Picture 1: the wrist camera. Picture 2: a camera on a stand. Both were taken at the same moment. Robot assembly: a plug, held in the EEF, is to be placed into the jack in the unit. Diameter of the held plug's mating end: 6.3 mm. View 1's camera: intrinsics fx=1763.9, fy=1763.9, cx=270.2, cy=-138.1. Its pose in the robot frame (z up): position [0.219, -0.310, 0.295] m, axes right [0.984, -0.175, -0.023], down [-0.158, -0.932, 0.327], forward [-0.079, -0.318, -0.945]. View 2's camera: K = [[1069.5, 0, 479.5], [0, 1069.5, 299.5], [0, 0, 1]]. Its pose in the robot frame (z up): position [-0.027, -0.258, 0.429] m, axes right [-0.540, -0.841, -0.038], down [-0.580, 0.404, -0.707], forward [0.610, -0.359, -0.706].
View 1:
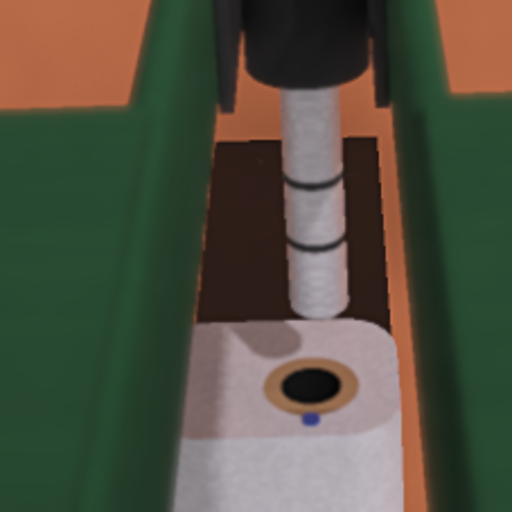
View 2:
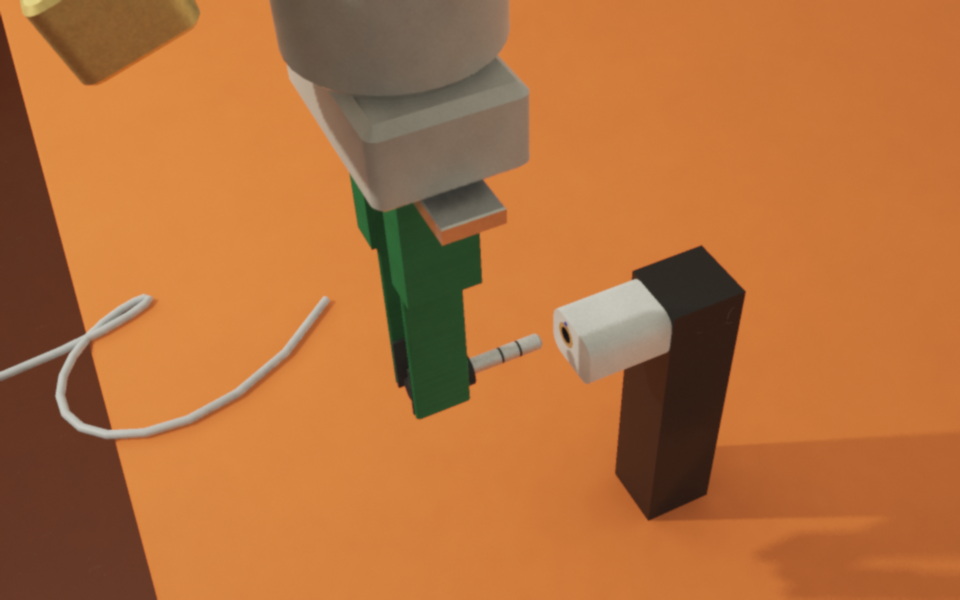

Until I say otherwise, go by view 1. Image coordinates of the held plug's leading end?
(319, 309)
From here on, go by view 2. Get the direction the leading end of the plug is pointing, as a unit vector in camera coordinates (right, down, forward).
[0.90, -0.33, 0.28]
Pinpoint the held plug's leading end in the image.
(539, 340)
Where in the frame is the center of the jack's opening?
(565, 335)
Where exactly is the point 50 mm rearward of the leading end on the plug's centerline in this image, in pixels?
(419, 386)
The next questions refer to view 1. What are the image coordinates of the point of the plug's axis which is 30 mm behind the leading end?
(307, 62)
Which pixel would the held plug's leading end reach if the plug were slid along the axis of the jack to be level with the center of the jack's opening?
(323, 391)
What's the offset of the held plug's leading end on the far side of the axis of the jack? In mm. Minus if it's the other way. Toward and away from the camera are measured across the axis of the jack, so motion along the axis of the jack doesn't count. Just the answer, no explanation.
-1
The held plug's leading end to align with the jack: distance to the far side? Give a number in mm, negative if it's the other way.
1
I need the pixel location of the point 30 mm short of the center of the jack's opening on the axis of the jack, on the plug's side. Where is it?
(298, 149)
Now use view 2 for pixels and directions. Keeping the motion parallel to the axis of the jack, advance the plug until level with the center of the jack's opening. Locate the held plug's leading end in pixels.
(564, 330)
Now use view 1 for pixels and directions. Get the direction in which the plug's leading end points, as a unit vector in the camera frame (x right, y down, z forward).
[0.05, 0.94, 0.33]
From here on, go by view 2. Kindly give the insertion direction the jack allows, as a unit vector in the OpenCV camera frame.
[0.90, -0.33, 0.28]
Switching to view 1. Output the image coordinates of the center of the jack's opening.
(311, 386)
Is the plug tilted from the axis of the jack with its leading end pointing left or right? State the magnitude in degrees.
0°
